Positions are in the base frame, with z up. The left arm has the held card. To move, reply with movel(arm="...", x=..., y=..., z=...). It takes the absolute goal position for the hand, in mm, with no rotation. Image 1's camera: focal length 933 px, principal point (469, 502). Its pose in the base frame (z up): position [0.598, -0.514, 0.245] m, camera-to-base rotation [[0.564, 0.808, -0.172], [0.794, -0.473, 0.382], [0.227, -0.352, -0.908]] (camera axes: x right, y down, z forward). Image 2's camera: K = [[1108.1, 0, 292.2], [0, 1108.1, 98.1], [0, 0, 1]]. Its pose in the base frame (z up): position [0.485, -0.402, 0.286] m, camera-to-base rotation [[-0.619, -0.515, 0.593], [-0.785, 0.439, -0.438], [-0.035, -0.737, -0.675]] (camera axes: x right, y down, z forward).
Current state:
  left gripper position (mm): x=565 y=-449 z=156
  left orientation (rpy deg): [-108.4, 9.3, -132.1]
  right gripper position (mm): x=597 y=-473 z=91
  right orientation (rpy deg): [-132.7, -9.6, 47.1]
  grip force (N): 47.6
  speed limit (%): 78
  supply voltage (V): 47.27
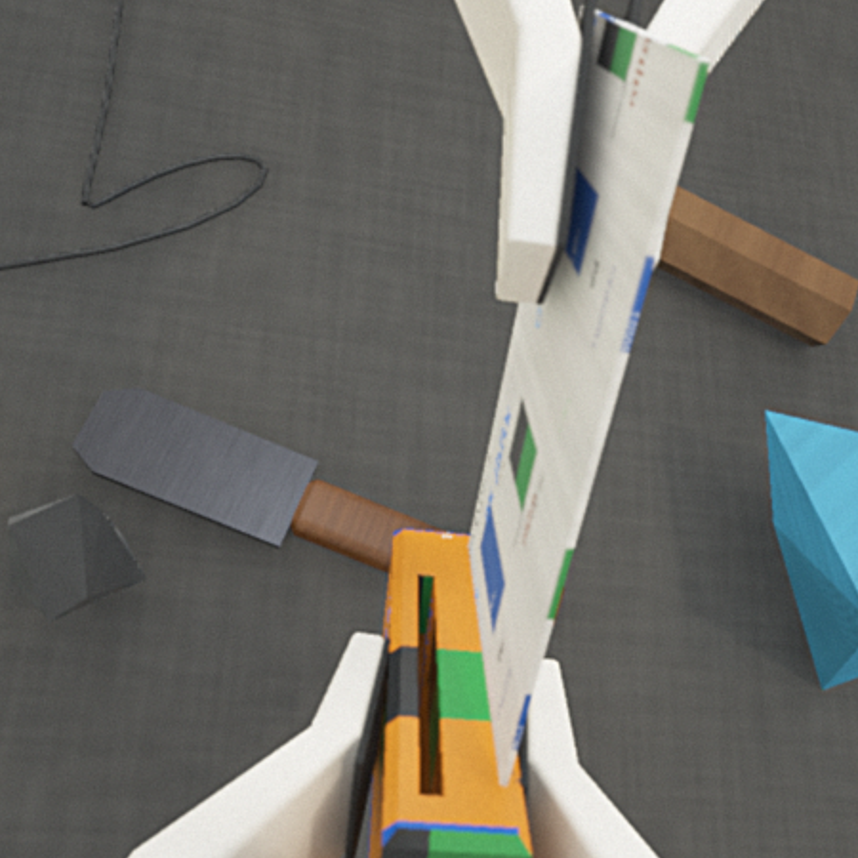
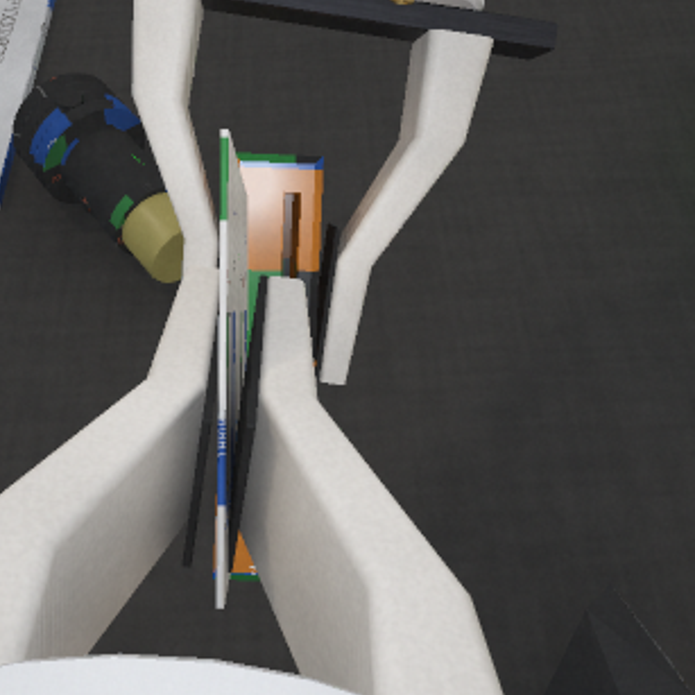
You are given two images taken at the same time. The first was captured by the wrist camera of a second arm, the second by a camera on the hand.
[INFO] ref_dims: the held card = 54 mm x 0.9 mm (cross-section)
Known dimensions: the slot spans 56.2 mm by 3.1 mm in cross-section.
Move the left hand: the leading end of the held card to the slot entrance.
movel(arm="left", x=562, y=-457, z=152)
